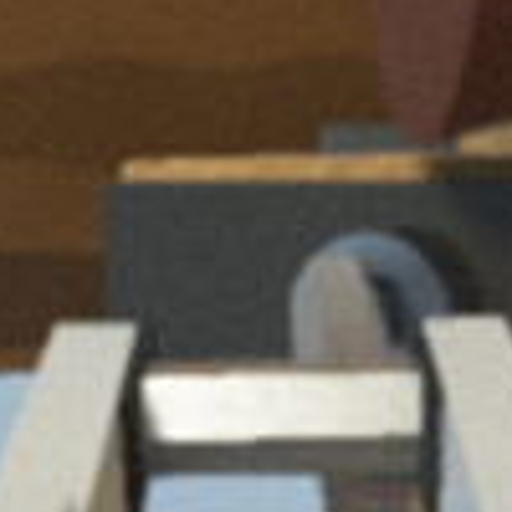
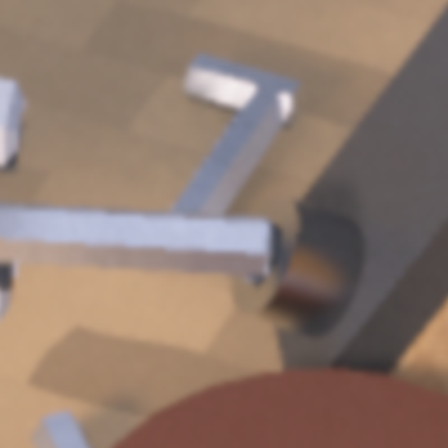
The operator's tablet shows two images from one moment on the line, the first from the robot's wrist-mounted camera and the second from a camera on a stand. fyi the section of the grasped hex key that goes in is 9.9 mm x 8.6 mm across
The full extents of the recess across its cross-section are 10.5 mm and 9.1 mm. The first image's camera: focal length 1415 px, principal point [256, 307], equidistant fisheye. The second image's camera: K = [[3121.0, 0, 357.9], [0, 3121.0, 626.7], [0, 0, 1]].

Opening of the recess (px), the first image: [369, 317]
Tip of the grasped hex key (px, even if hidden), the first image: [332, 291]
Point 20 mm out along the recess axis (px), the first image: [299, 342]
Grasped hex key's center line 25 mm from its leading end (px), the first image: [342, 343]
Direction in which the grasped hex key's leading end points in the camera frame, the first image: [0.01, -0.22, 0.98]
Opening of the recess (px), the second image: [263, 254]
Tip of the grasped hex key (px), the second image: [268, 247]
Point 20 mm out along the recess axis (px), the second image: [155, 213]
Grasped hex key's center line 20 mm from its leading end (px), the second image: [142, 240]
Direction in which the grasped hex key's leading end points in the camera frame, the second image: [0.99, 0.04, 0.13]
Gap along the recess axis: 2 mm
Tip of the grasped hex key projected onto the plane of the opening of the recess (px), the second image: [279, 251]
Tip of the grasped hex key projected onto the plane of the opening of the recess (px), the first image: [338, 289]
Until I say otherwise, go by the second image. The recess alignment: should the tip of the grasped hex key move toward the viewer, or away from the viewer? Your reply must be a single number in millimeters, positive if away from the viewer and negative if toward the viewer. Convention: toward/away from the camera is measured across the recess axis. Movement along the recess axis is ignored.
5
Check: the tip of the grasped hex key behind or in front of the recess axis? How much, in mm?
5 mm in front
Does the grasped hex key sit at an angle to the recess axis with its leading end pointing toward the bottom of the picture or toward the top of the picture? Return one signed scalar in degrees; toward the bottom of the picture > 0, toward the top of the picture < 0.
-17
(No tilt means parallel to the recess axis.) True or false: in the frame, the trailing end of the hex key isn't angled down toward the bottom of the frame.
False
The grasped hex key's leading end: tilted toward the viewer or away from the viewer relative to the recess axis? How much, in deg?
20° toward
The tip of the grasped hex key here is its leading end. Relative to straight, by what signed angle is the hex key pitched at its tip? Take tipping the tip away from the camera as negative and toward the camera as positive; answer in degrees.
+20°
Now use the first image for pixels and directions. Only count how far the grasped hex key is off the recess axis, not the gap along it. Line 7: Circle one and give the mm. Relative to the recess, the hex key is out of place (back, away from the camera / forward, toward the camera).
Back, away from the camera, 3 mm
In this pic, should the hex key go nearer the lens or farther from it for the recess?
Nearer
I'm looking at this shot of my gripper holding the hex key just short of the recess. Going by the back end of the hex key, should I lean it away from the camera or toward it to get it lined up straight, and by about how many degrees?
Away from the camera, 23°
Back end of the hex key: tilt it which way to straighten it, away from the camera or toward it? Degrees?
Away from the camera, 23°
